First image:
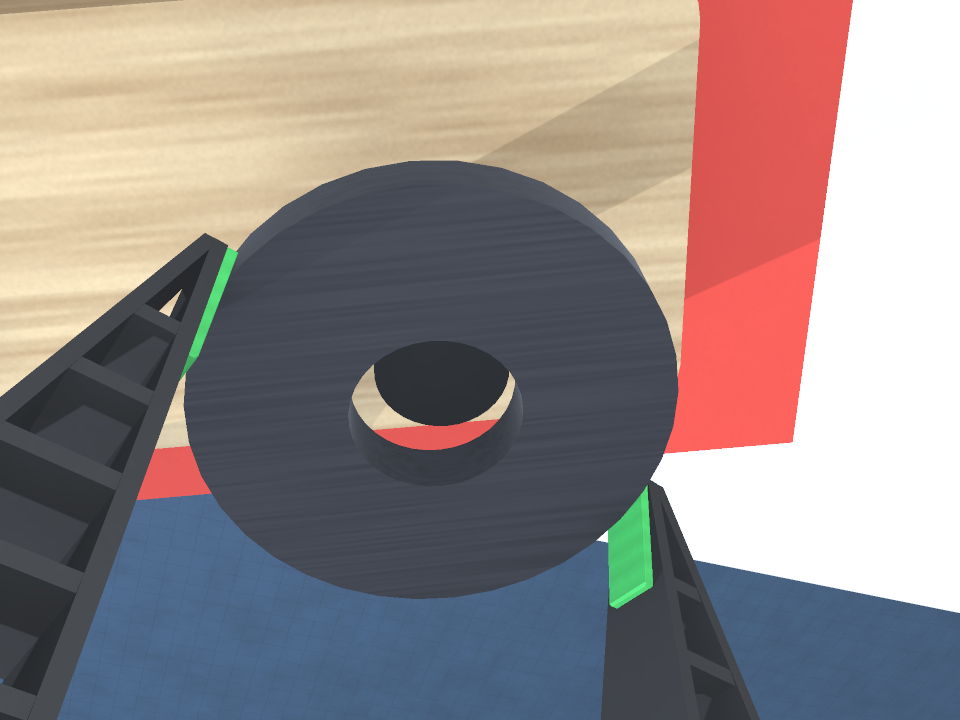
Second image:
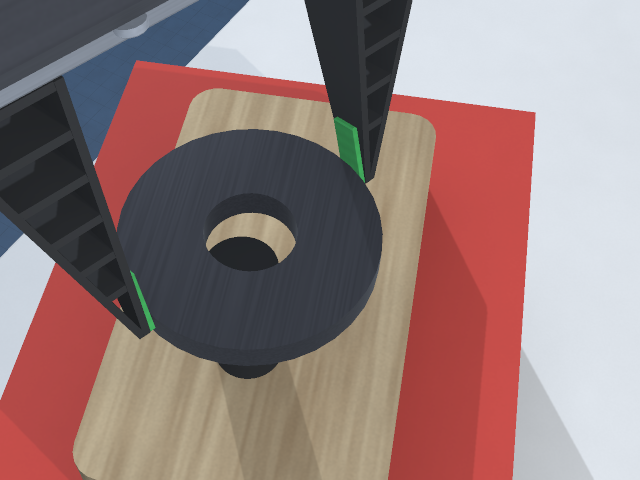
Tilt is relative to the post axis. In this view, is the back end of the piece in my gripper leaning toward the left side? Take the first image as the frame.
No

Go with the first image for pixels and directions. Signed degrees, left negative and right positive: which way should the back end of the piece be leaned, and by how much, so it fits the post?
-2°

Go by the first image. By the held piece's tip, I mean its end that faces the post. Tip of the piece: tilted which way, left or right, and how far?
2° to the left

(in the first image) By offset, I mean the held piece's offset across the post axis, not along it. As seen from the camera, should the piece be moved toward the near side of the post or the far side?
far

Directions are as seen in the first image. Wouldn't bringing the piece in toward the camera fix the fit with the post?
No

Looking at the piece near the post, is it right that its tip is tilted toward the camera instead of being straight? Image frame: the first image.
No

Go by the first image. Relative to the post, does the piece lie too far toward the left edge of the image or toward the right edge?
It lies too far toward the left edge.
